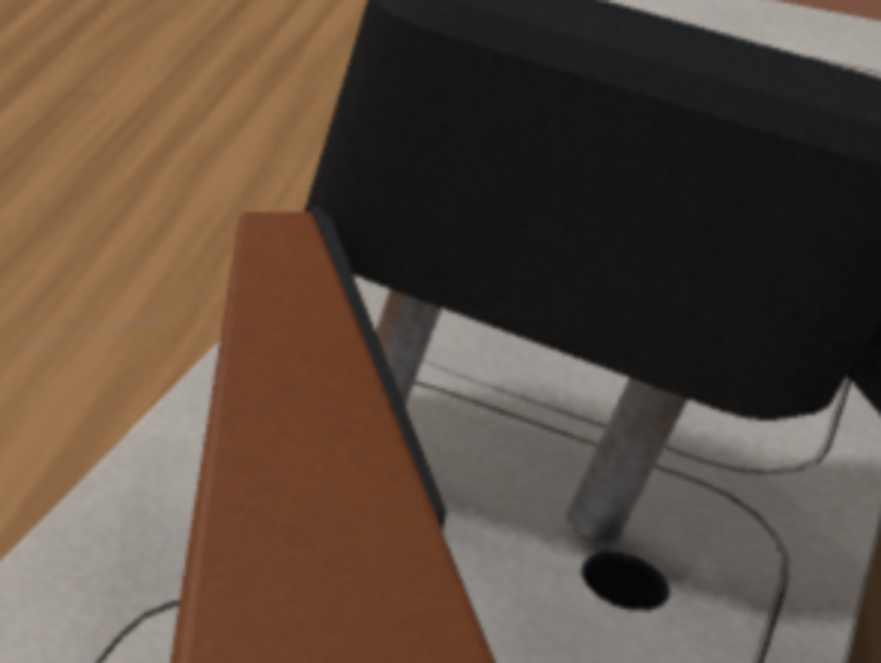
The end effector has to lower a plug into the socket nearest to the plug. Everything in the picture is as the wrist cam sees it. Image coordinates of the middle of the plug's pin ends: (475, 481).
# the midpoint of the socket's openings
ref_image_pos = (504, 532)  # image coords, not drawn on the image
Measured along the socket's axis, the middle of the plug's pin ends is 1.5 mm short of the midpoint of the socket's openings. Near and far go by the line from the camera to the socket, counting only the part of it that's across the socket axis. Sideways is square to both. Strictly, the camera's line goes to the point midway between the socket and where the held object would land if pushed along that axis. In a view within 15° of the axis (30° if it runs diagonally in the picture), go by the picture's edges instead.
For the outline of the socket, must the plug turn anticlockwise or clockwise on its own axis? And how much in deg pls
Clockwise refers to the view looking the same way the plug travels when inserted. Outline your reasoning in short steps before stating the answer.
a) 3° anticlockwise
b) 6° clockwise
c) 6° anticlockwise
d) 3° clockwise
Across its lower end, its midline runs from (343, 426) to (616, 539)
Matched to the socket, that would run from (347, 420) to (614, 547)
So it's rolled about 6° anticlockwise
Answer: b
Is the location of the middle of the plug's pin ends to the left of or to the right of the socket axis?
Left
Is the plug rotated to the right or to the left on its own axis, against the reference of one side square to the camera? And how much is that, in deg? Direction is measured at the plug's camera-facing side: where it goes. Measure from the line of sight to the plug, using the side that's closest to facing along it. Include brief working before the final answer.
Across its lower end, its midline runs from (343, 426) to (616, 539)
Square to the camera, that would run from (343, 426) to (616, 539)
So it's rolled about 0°
Answer: 0°
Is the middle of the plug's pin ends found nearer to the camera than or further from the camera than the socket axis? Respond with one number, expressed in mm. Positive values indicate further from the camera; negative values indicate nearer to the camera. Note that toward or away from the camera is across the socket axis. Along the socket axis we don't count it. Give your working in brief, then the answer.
Lower end at (475, 481), socket at (504, 532)
Gap along the axis ≈ 1.5 mm
Pushed straight in, it lands at (472, 494)
Its miss has a component of 27.9 px further from the camera
Scale that way ≈ 7.68 px/mm
Offset = 27.9 / 7.68 = 3.6 mm
Answer: 3.6
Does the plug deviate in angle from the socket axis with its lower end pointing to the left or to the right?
Left
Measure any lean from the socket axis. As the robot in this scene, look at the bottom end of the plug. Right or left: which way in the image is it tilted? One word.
left
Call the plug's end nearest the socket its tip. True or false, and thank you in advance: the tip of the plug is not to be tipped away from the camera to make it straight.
False
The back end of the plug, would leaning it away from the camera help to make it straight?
No
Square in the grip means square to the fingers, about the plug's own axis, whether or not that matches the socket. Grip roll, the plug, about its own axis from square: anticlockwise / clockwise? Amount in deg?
28° clockwise
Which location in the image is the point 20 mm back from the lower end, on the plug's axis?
(561, 275)
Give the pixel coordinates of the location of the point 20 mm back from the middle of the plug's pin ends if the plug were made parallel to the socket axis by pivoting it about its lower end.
(525, 278)
